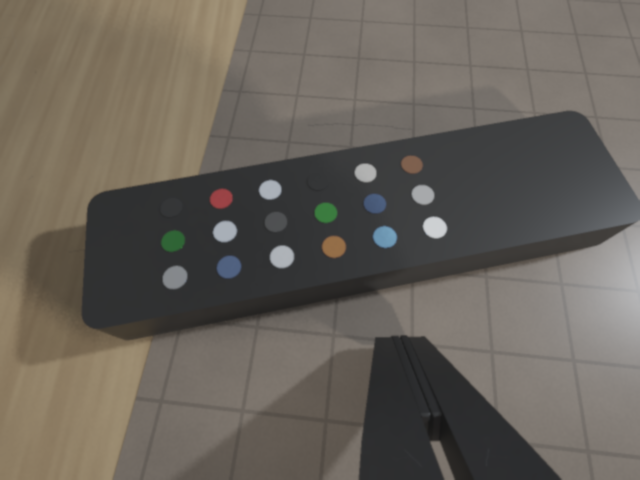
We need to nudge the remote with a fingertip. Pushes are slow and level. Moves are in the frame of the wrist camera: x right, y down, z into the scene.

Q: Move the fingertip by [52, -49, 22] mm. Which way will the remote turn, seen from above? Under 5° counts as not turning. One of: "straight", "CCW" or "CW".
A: CCW
